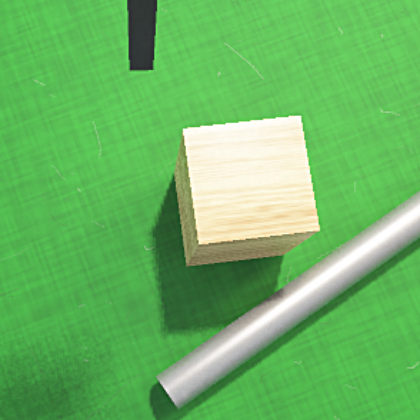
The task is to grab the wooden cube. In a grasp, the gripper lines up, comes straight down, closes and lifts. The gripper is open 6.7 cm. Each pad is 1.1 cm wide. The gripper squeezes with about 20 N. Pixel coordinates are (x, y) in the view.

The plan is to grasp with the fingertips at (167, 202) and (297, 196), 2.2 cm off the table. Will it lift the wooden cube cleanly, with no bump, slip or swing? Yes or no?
Yes
